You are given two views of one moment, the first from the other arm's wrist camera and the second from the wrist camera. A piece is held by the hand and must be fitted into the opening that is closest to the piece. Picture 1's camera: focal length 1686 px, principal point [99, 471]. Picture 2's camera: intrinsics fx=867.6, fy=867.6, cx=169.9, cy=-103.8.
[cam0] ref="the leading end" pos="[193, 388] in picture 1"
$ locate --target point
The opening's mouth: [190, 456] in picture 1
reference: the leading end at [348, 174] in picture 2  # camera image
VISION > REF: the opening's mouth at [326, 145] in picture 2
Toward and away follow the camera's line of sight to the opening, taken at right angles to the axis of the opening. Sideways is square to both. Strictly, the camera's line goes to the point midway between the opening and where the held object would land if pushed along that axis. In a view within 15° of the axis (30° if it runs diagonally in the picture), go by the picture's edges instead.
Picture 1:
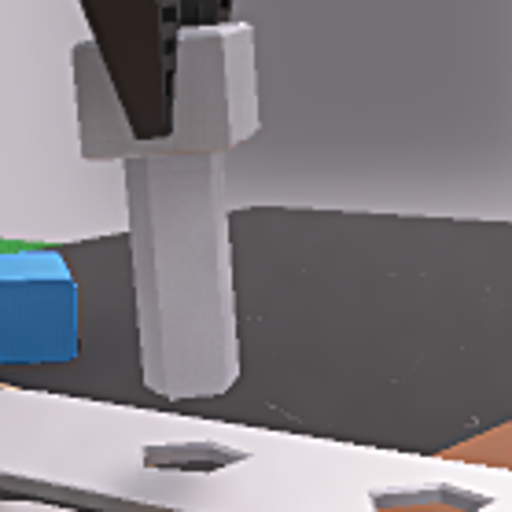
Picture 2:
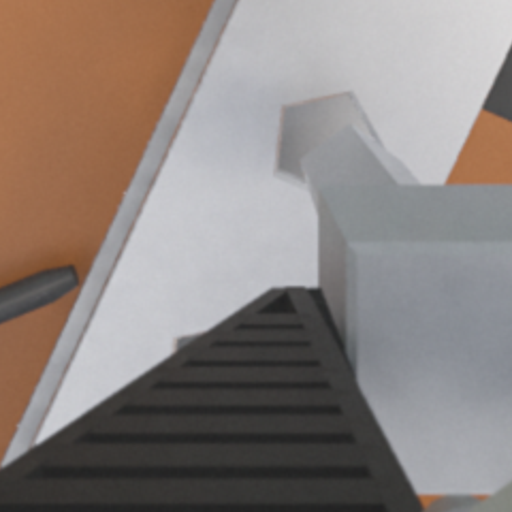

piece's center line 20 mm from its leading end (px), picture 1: [185, 289]
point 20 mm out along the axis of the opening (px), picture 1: [188, 358]
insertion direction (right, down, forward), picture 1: [0.03, 0.96, 0.27]
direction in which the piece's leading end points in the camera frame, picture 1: [0.10, 0.95, 0.28]
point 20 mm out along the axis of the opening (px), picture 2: [349, 184]
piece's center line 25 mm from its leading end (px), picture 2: [380, 223]
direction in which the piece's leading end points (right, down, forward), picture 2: [0.00, 0.00, 1.00]
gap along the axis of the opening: 0.014 m
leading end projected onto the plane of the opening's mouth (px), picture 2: [333, 149]
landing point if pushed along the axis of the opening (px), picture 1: [194, 454]
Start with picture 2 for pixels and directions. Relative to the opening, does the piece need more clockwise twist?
Yes.
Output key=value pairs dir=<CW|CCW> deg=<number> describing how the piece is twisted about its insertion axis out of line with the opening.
dir=CCW deg=24
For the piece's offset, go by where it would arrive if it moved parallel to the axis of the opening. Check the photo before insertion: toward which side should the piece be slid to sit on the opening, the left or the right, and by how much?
The left, 1 mm
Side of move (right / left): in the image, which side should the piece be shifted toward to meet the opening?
Left
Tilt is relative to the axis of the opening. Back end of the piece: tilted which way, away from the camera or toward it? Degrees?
Toward the camera, 4°
